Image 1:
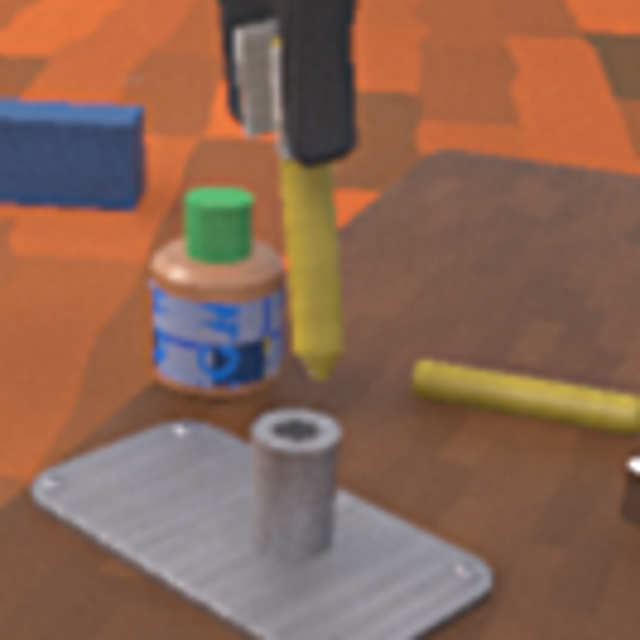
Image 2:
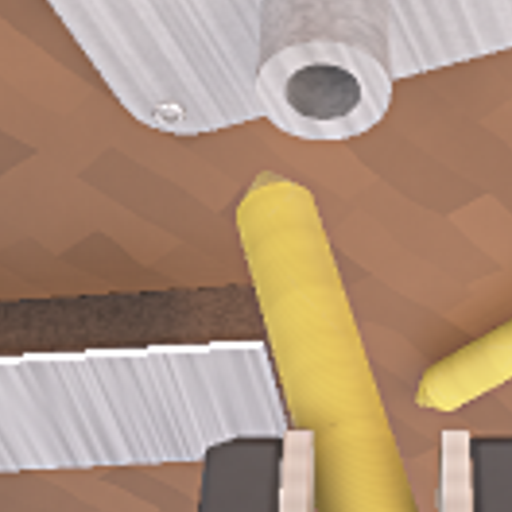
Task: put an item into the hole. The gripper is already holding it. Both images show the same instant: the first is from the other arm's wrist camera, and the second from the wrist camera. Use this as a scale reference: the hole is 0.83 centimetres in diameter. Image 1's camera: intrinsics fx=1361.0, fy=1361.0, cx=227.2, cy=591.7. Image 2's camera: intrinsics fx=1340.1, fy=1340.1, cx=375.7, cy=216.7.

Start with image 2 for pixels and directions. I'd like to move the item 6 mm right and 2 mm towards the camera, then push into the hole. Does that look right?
No. Tilt the item's back end 15 deg left, pivoting on its tip. Then make that move, and slide it straight in.
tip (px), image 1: (322, 379)
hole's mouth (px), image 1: (296, 430)
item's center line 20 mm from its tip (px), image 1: (312, 252)
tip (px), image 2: (265, 177)
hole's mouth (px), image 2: (323, 92)
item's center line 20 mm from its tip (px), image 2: (311, 327)
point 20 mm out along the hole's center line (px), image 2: (317, 232)
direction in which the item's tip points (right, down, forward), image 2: [-0.27, -0.72, 0.64]
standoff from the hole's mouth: 12 mm
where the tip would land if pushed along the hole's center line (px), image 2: (270, 100)
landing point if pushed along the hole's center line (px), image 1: (318, 443)
